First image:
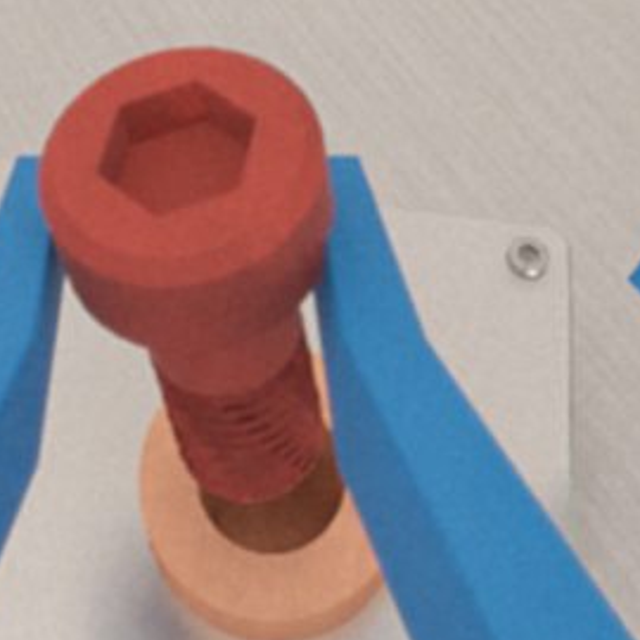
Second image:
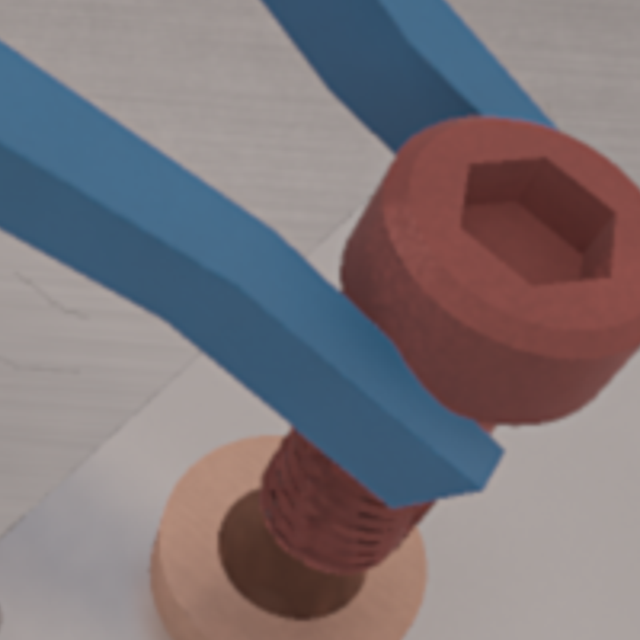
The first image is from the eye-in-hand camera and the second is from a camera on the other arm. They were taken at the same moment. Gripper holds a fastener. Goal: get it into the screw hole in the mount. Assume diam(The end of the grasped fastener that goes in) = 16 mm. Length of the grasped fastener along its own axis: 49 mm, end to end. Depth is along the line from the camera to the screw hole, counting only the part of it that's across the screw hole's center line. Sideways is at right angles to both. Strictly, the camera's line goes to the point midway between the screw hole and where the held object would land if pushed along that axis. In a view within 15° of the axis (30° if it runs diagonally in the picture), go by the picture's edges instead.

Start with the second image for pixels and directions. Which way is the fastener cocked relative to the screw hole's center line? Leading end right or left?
left
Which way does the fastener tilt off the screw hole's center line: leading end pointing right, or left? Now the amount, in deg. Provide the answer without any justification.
6° left
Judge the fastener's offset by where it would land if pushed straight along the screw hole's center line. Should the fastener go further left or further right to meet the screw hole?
left
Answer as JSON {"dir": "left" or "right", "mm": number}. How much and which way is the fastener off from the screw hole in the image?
{"dir": "right", "mm": 1.6}
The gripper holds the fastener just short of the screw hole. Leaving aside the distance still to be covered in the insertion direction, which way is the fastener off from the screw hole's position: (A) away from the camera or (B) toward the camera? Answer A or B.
A
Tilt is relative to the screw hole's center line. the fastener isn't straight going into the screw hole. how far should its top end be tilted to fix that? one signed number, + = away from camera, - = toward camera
-4°
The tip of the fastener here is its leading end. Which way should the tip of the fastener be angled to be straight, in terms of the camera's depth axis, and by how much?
Away from the camera, 4°
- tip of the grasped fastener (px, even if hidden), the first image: (250, 431)
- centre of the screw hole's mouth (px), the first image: (270, 474)
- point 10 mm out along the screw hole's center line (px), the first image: (267, 437)
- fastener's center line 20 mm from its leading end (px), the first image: (224, 330)
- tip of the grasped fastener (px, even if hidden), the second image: (328, 510)
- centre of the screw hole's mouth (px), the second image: (292, 550)
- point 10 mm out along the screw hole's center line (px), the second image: (312, 507)
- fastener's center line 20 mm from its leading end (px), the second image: (401, 409)
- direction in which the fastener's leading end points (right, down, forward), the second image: [-0.15, 0.55, 0.82]
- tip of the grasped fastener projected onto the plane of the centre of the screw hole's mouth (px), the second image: (312, 544)
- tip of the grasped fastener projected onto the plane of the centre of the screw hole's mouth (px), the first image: (254, 461)
